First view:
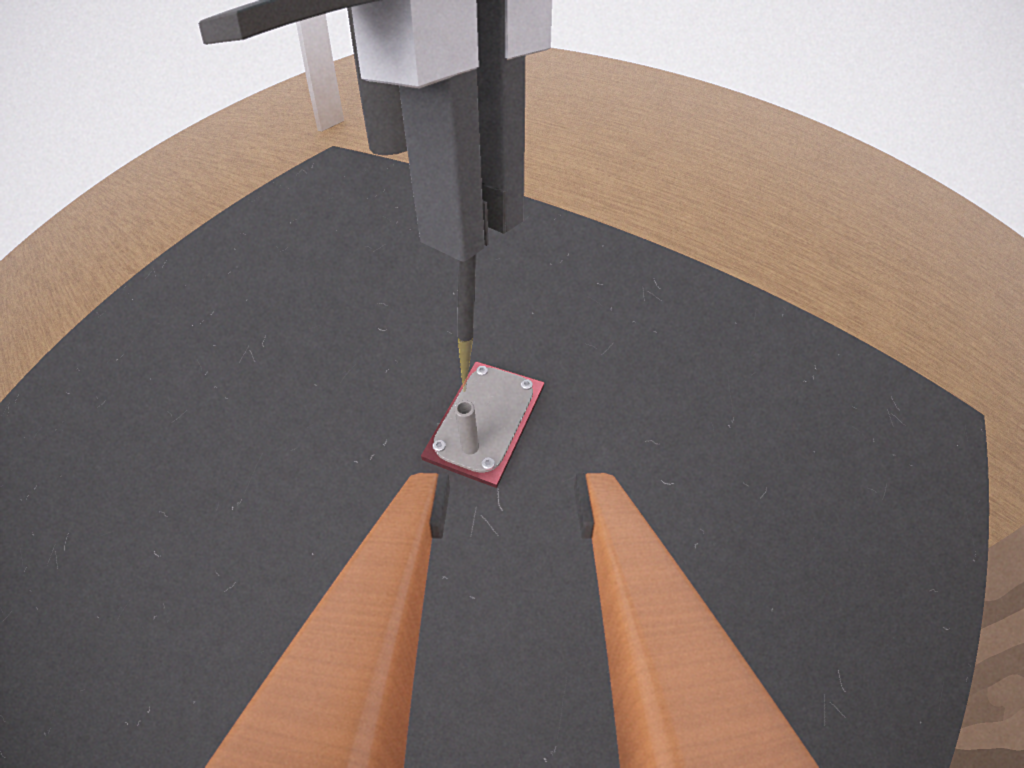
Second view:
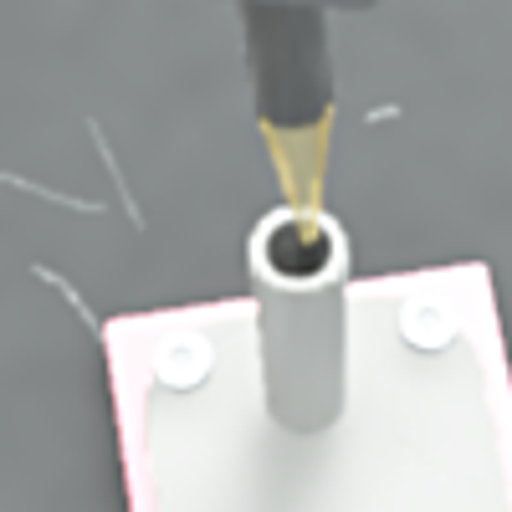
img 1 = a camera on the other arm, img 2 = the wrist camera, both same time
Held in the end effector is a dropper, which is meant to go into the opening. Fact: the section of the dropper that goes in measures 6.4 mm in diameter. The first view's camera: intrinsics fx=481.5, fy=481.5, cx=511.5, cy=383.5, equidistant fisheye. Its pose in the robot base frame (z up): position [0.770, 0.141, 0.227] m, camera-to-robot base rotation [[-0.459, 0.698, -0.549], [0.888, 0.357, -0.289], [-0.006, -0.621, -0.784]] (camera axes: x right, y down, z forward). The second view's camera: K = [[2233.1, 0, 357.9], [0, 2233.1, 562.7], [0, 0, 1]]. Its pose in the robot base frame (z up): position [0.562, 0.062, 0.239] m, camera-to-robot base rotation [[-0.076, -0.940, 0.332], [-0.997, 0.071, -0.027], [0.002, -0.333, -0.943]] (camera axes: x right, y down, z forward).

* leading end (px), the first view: (464, 391)
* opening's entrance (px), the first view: (464, 408)
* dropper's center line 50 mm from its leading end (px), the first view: (466, 303)
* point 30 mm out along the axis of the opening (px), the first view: (458, 366)
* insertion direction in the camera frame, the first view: [0.01, 0.62, 0.78]
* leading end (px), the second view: (309, 236)
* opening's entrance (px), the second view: (298, 248)
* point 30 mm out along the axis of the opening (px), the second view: (290, 85)
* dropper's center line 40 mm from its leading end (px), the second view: (288, 53)
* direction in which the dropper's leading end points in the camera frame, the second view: [0.02, 0.21, 0.98]
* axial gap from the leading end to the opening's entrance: 8.6 mm
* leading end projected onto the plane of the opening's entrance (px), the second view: (310, 278)
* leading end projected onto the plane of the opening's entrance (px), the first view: (466, 402)
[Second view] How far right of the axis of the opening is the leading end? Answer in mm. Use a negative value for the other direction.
1.1
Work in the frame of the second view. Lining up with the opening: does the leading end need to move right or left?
left
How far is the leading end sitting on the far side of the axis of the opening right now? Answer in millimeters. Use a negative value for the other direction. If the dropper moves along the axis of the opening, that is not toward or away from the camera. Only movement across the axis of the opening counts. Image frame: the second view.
-3.2
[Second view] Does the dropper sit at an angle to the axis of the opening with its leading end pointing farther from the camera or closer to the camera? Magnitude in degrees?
farther, 8°
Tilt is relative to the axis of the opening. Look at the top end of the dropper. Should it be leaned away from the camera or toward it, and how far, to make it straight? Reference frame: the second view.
Away from the camera, 8 degrees
